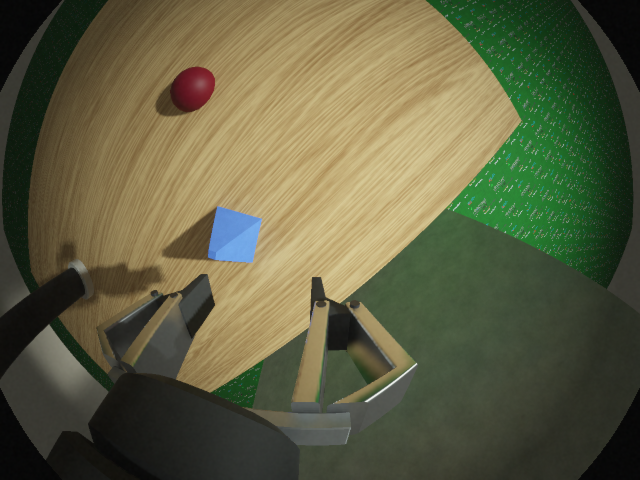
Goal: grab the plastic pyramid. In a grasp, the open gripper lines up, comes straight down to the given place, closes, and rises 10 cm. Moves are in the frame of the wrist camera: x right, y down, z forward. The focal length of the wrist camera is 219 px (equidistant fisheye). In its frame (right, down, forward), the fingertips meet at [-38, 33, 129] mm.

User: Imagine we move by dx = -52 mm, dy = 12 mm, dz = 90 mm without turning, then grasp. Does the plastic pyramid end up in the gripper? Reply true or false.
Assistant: false

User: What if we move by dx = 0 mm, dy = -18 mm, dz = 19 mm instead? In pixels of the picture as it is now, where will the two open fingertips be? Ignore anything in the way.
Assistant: [222, 260] and [313, 261]

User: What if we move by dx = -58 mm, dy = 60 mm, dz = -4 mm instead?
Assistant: [158, 356] and [229, 373]

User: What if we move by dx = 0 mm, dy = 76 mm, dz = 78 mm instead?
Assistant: [252, 343] and [315, 346]

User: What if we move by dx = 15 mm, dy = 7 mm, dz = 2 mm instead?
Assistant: [233, 301] and [336, 304]
